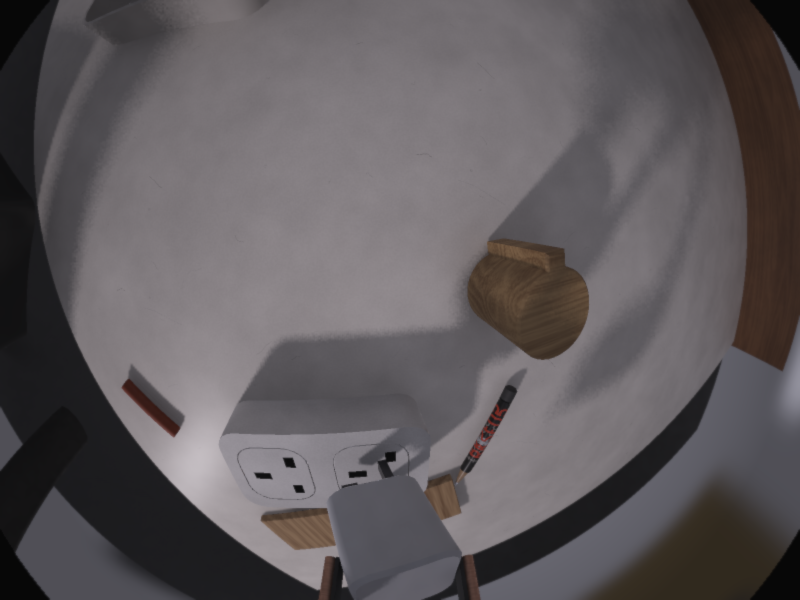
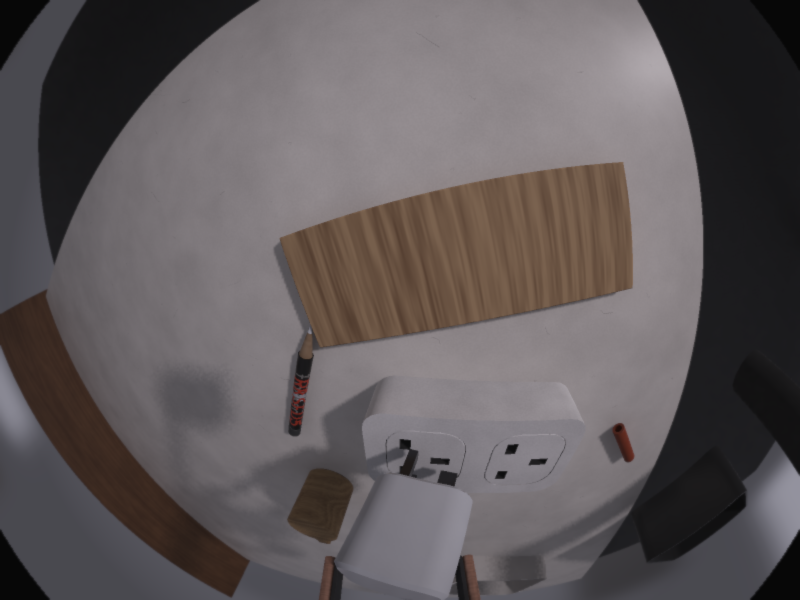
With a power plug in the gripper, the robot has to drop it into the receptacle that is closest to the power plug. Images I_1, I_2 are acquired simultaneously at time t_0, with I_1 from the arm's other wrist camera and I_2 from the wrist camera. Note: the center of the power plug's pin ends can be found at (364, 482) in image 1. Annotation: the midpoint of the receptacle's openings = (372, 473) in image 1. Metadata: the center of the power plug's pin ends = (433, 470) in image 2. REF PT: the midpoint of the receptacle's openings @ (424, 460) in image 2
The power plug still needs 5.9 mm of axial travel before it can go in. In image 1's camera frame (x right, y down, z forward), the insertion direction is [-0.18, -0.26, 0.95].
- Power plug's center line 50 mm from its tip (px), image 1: (399, 567)
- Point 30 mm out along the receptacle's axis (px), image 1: (380, 521)
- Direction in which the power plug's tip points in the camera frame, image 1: [-0.34, -0.20, 0.92]
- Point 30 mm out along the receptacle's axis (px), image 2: (417, 513)
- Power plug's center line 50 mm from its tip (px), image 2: (398, 566)
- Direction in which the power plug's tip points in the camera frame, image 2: [0.32, -0.40, 0.86]
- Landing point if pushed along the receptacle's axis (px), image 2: (434, 460)
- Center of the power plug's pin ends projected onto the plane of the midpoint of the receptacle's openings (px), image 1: (363, 474)
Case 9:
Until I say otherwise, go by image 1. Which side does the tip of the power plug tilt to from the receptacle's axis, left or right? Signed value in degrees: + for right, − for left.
-10
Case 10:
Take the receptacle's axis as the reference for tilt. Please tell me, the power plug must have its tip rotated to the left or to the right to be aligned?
To the right.
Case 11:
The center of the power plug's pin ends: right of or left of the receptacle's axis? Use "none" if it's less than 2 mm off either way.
Left
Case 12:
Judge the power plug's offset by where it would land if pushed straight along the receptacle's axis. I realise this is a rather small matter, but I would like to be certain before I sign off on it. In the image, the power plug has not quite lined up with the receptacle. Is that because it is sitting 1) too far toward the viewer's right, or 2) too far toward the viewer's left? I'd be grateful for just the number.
2
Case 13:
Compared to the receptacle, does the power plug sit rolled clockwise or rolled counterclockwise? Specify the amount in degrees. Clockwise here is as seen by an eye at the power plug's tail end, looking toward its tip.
0°
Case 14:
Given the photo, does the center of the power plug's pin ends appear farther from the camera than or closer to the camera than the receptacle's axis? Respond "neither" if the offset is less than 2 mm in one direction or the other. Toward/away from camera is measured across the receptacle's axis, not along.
neither
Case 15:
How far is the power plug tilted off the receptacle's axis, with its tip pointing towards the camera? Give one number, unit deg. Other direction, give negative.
-3
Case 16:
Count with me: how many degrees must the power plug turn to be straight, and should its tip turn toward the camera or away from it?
3 degrees, toward the camera.
